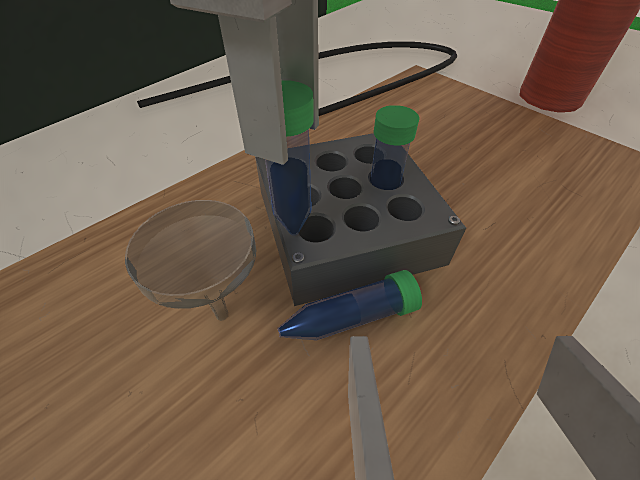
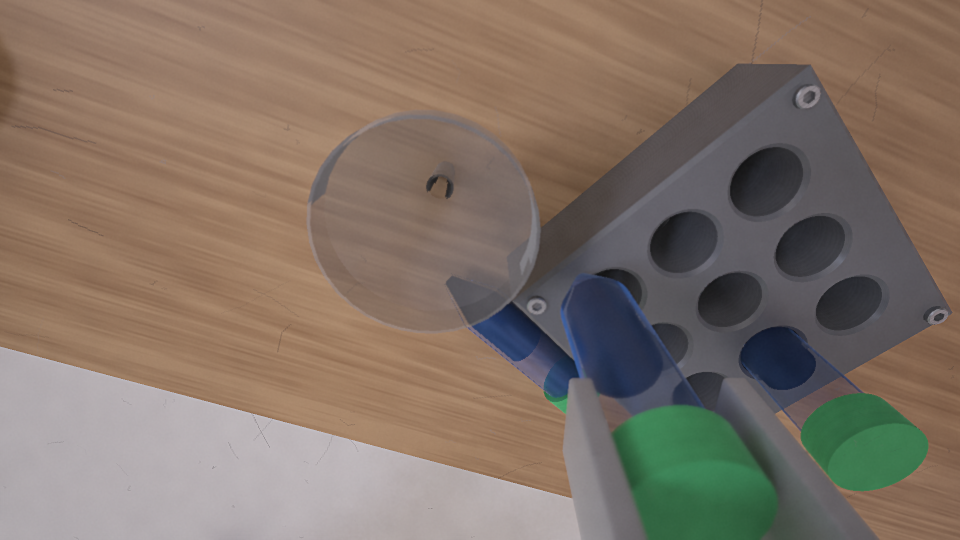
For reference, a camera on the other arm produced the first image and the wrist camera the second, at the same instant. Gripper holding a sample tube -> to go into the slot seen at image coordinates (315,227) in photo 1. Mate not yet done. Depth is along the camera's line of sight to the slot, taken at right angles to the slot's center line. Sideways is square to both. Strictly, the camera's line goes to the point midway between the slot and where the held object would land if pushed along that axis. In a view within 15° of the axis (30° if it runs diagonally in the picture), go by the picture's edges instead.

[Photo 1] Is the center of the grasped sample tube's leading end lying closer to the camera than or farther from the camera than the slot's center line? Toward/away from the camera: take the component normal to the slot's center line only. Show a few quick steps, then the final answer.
Photo 1: tip at (294, 232), slot at (315, 227)
Photo 2: tip at (582, 280), slot at (611, 299)
Let g be the gap along the axis, d the offset away from photo 1's camera, and s the offset to the right in photo 1
s ≈ -12.1 mm
In photo 1 it looks -2.7 mm out along the axis: 0.68 g + 0.74 d + 0.03 s = -2.7
In photo 2 it looks -4.9 mm across the axis (right is positive): 1.0 d - 0.02 s = -4.9
Solving: g = 2.2 mm, d = -5.1 mm
So: Closer

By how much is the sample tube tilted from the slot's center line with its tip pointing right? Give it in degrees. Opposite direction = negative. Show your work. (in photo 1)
Tip at (294, 232)
30 mm back along its center line: (290, 190)
If it were straight, that would be at (290, 190)
The difference has a component of 0.3 px left
At about 2.07 px/mm, that's 0.3 / 2.07 = 0.1 mm
Its back end leans asin(0.1 / 30) = 0° that way
So: 0
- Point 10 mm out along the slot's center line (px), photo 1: (315, 214)
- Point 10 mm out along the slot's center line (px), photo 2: (620, 315)
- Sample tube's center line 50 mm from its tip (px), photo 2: (634, 390)
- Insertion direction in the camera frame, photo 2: [0.00, -0.41, 0.91]
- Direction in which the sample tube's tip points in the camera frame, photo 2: [0.00, -0.41, 0.91]
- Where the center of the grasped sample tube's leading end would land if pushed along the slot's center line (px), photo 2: (581, 277)
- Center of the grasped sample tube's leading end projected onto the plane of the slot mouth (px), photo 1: (294, 234)
